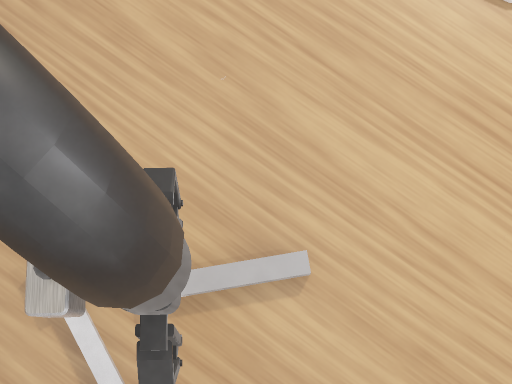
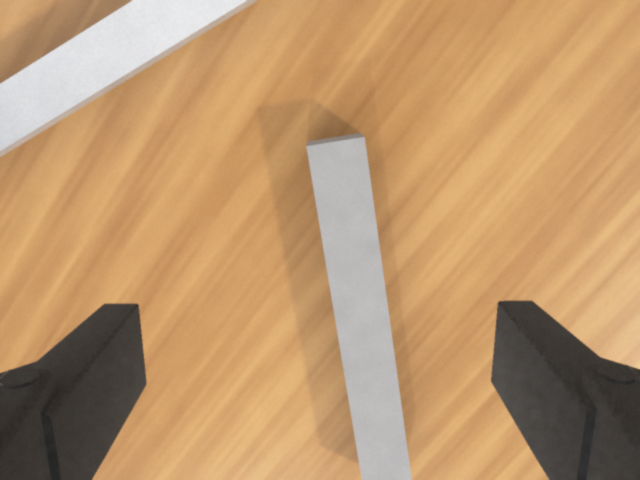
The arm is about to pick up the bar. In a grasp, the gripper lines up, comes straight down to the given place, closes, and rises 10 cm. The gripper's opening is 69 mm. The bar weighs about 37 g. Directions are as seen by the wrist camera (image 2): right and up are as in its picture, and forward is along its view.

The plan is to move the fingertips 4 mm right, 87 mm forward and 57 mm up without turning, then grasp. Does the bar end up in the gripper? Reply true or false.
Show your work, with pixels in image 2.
Open fingertips: (233, 135) and (429, 134)
Their height above the table: 4 mm
Way in: clear.
The fingers overlap it by 11 mm from their tips.
Width at the pads: 20 mm
Once gripped, the pads press on it about 5° from head-on.
Weight: about 37 g
Center of mass: (362, 321), 67 mm horizontally from the middle of where it's gripped
The pads can hold that.
Answer: true

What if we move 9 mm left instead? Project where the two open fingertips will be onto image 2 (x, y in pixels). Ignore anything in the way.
(98, 345) and (450, 342)
